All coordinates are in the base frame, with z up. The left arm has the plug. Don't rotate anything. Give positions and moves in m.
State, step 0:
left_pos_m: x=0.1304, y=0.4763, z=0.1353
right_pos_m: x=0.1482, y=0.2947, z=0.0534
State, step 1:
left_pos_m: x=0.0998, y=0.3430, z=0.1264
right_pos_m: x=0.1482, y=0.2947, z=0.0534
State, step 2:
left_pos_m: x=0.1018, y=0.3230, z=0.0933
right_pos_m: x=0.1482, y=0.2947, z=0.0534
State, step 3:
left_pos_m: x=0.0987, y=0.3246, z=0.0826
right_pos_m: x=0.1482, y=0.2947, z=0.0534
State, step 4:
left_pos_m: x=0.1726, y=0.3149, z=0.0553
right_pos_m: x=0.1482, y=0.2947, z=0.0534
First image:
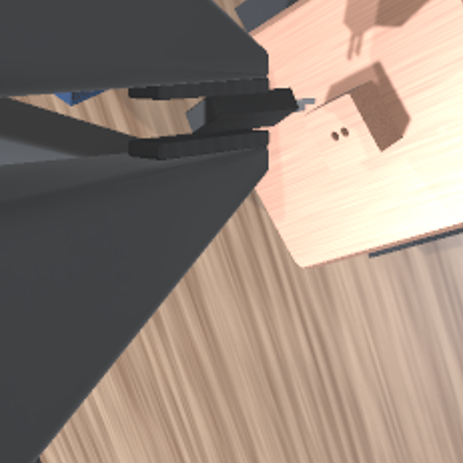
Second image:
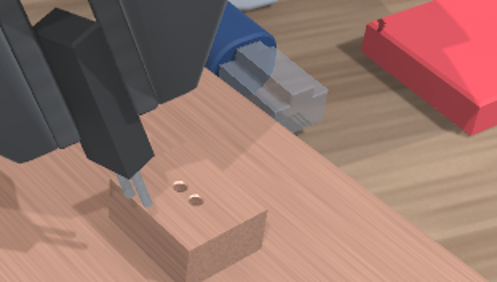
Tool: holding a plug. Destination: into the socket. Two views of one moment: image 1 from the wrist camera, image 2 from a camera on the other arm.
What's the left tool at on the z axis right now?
0.0553 m
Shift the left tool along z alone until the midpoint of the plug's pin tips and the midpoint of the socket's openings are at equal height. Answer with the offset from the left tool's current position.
x=0.0000, y=0.0000, z=-0.0027
